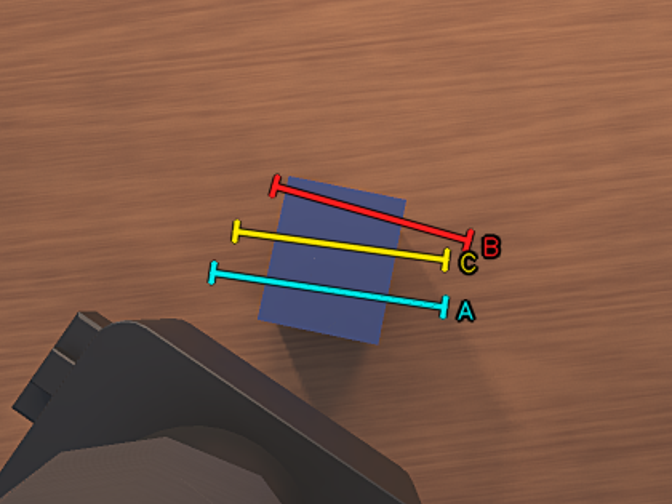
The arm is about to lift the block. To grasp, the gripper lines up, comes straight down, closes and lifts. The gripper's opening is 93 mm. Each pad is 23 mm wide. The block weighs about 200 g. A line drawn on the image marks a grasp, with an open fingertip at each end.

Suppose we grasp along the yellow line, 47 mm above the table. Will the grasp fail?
No.
